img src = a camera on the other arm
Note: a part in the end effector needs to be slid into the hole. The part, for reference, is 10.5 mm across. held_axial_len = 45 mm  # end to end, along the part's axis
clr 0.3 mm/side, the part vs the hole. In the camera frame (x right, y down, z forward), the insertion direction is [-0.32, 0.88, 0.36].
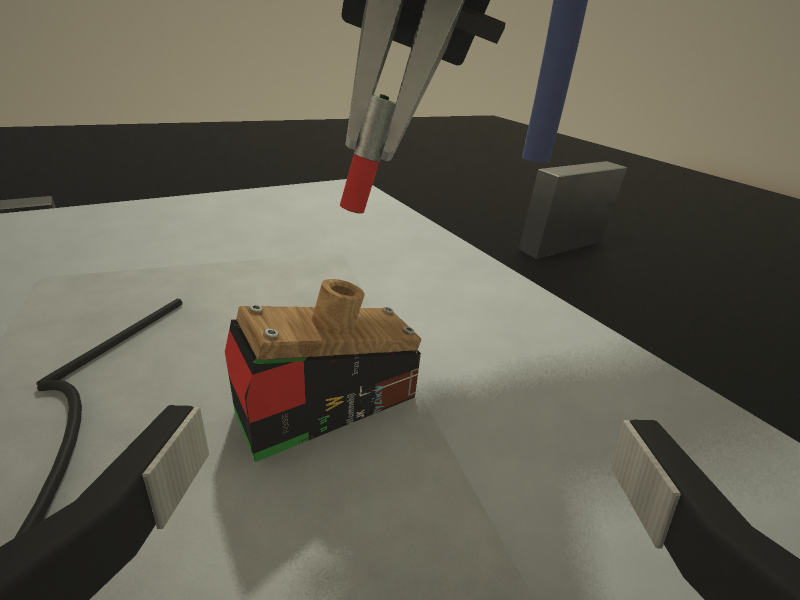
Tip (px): (351, 209)
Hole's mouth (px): (343, 288)
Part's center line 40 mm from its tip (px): (380, 109)
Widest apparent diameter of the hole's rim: 24 px
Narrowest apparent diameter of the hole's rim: 9 px
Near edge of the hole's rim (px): (342, 293)
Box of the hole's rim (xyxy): [331, 283, 355, 294]
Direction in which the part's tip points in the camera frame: [-0.32, 0.88, 0.36]
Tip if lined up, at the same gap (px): (366, 213)
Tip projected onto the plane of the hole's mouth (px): (329, 286)
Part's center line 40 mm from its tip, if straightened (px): (380, 109)
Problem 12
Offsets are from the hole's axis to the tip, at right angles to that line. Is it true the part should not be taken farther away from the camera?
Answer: No
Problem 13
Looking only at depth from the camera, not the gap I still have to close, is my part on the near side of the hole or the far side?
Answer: It's on the near side.
